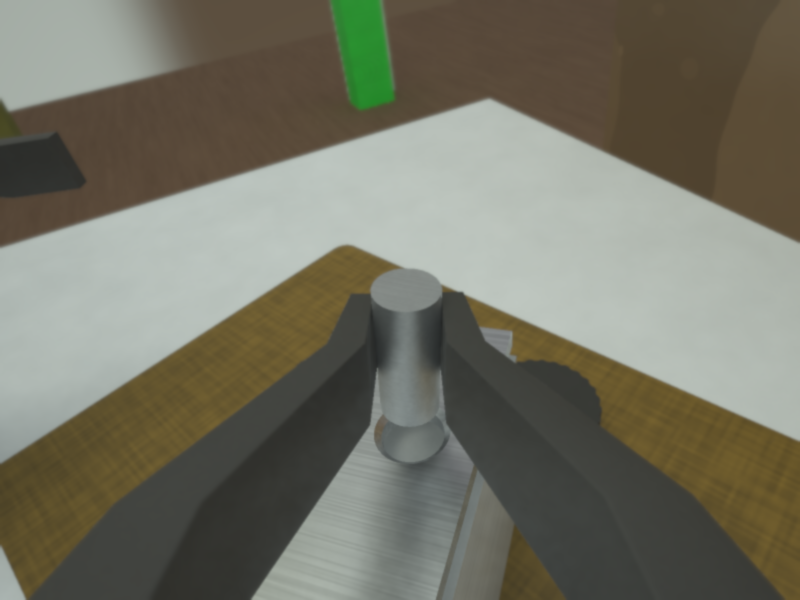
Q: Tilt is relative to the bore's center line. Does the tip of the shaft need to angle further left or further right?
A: Further right
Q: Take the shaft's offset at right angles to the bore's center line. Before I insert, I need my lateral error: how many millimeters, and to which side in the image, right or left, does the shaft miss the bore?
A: 0.9 mm, right
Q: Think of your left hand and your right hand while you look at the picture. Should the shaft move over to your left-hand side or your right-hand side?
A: It should move over to the left-hand side.
